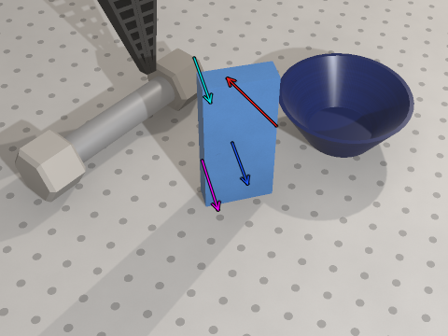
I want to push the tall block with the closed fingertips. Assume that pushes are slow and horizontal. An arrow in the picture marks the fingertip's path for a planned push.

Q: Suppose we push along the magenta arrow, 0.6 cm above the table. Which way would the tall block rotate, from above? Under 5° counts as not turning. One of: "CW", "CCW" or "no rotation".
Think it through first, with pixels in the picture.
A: The push goes from (202, 160) to (218, 209).
In the picture, it goes mostly down.
The center of mass is at (237, 138). Projected to the push's height, it's at (236, 186).
The push's line passes left of the center of mass.
Pushing down, left of the center of mass, turns it counterclockwise.
Answer: CCW
